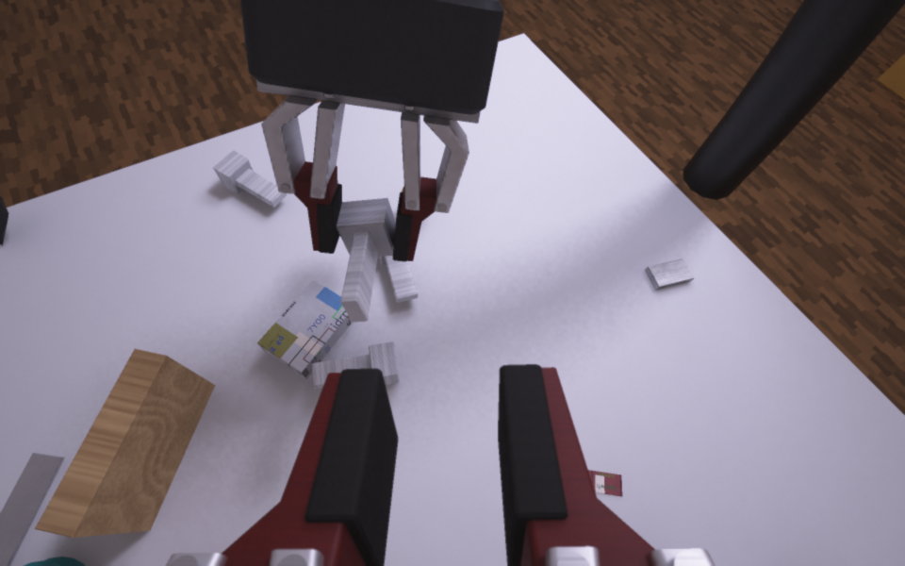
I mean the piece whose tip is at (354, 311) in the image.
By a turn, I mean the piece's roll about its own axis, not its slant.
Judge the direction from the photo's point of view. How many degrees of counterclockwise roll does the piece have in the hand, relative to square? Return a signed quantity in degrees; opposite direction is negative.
16
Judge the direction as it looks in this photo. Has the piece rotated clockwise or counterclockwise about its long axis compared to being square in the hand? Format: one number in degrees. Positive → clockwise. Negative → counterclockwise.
-16
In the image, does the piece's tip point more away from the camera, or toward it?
Toward
